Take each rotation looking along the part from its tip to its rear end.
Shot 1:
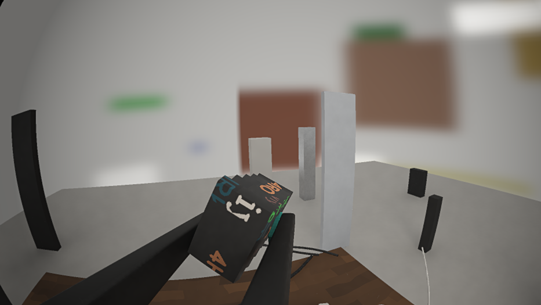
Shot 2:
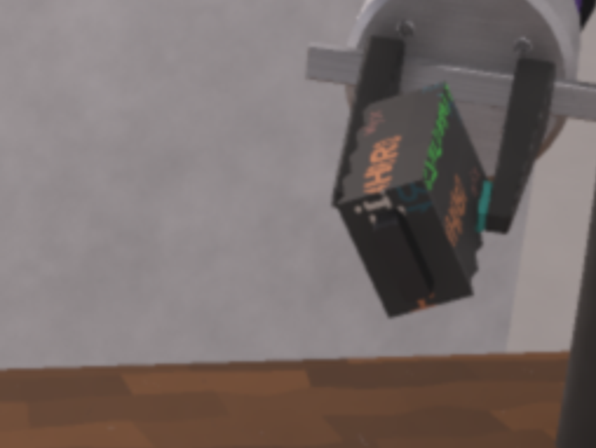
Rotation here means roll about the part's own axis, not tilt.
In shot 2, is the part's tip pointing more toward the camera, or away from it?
Toward

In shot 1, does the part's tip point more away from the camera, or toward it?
Away

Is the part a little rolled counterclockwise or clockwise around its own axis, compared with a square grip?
Counterclockwise

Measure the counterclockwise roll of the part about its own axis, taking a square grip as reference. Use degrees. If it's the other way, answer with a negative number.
28
